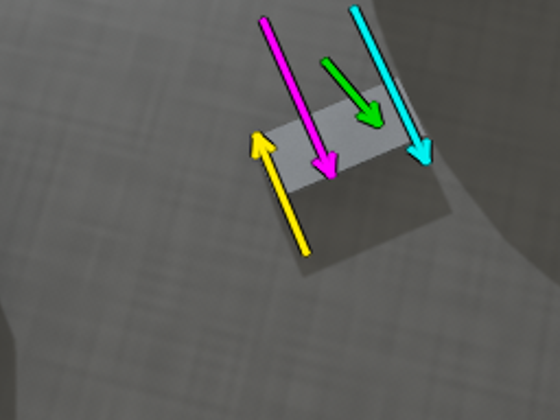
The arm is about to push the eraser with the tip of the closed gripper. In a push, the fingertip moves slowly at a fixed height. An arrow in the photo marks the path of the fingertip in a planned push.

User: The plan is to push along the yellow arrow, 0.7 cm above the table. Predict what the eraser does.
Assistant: It slides, and turns clockwise by about 40° (seen from above).
